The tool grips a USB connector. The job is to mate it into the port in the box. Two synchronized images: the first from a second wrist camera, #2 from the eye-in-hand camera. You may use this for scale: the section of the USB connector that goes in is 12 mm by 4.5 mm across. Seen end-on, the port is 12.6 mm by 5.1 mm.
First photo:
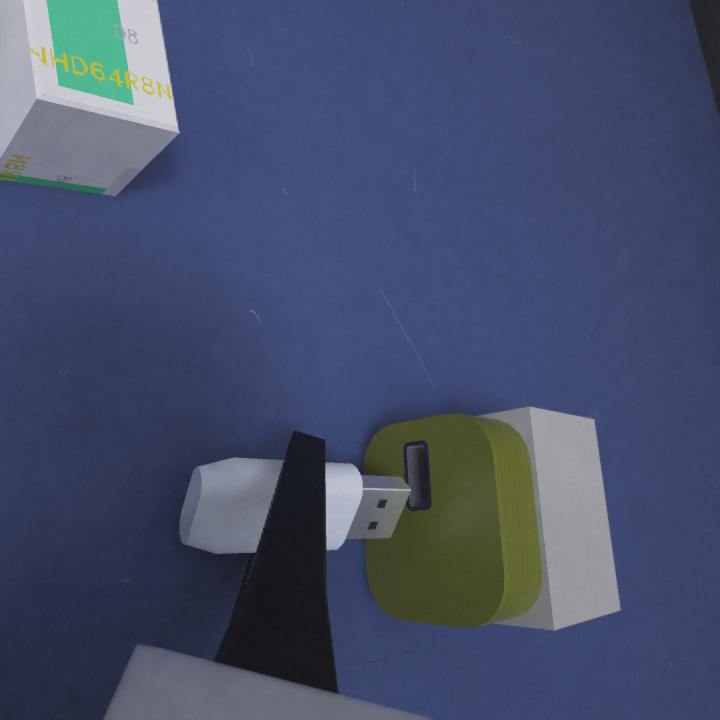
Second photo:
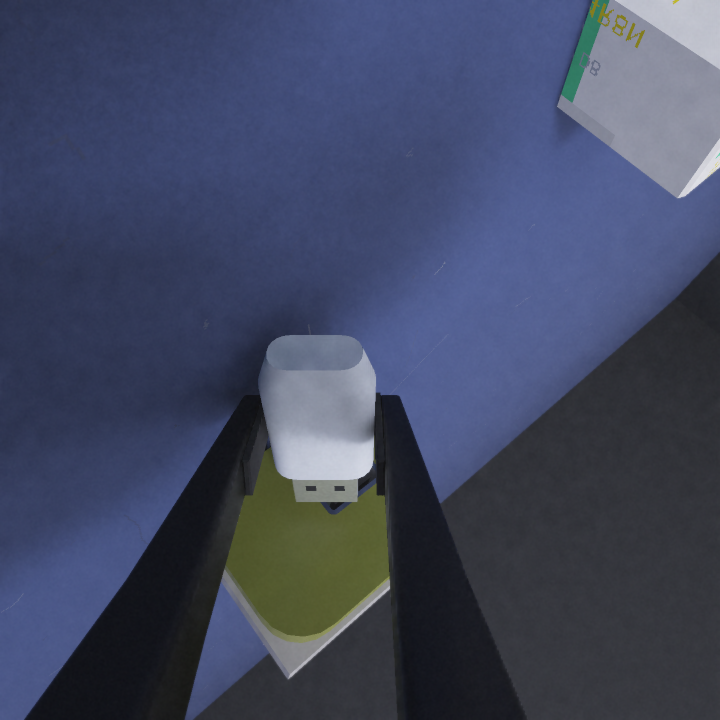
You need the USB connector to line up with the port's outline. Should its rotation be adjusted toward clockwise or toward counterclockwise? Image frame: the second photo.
It should be adjusted toward counterclockwise.

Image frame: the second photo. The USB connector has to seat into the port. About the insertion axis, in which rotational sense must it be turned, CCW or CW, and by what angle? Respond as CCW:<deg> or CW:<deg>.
CCW:40

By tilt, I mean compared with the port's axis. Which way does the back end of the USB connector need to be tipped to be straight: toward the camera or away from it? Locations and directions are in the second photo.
The back end needs to be tipped toward the camera.

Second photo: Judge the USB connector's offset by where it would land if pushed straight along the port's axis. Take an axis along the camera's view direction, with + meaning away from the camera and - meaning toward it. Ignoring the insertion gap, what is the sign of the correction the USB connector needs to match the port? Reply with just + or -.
+

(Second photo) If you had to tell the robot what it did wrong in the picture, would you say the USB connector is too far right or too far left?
I'd say it's too far left.

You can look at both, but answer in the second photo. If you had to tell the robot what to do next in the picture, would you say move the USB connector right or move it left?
I'd say move it right.

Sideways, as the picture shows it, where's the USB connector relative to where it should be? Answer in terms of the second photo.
Too far left

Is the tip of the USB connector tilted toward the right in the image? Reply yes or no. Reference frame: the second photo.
yes

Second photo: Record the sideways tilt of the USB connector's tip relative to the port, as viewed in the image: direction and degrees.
Right, 9°

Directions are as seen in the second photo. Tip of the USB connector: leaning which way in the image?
Right
